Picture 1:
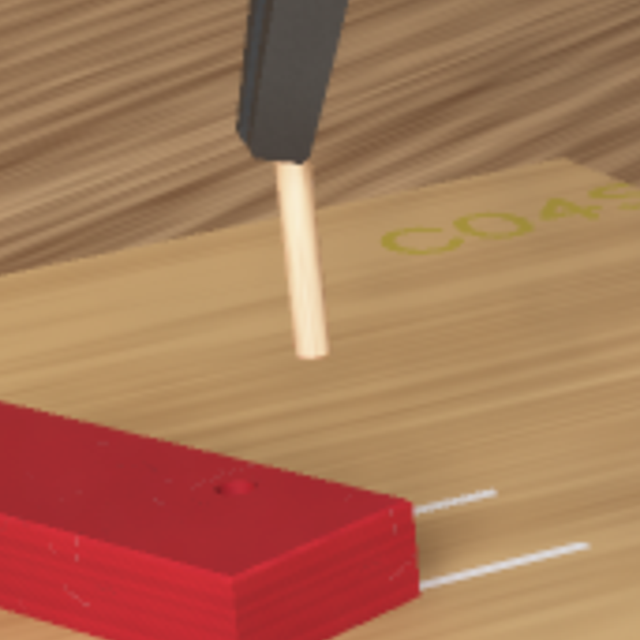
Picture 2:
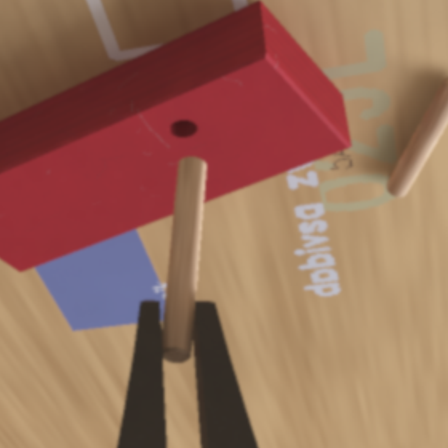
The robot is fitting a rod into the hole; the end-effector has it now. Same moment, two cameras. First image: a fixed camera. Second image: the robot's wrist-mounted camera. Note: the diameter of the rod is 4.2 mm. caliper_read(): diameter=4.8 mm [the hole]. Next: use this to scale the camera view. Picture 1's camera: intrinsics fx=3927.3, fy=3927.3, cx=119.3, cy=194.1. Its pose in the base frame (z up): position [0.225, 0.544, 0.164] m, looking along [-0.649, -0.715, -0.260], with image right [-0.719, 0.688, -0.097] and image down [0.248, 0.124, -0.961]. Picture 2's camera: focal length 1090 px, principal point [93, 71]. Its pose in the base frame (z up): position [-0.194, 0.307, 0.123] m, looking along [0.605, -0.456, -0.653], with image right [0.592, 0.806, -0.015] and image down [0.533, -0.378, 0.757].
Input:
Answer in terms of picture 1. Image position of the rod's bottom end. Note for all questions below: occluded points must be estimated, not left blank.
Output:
[313, 356]

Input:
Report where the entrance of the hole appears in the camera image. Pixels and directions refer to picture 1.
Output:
[235, 488]

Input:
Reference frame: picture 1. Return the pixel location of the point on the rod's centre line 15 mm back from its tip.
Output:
[300, 228]

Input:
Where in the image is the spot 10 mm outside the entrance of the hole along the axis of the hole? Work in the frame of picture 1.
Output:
[227, 406]

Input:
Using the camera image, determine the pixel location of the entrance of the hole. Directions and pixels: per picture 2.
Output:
[183, 128]

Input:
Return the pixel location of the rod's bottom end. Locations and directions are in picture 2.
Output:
[192, 163]

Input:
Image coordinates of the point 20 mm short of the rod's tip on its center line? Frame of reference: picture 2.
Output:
[182, 280]

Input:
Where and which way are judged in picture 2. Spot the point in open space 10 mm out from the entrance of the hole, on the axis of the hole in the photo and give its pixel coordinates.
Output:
[185, 178]

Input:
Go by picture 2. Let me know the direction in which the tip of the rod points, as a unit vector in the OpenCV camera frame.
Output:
[0.13, -0.75, 0.65]

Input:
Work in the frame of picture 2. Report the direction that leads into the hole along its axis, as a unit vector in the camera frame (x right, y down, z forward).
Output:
[0.01, -0.76, 0.65]

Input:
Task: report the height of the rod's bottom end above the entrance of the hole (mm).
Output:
14.6

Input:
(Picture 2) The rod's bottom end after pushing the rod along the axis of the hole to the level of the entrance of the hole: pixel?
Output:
[188, 88]

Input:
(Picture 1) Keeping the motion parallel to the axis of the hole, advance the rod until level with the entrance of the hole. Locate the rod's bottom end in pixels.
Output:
[324, 476]

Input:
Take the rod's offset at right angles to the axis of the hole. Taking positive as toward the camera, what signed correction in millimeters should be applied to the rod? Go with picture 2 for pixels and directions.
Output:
-10.4 mm

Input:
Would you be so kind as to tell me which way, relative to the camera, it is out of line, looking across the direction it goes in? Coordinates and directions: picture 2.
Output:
Toward the camera

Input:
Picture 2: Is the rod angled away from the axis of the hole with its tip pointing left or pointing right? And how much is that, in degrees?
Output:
6.7° right

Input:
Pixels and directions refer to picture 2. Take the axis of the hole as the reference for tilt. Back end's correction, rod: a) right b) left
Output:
a

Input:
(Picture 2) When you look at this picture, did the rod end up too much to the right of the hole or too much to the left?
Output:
right

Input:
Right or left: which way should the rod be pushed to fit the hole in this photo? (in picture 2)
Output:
It should be pushed to the left.
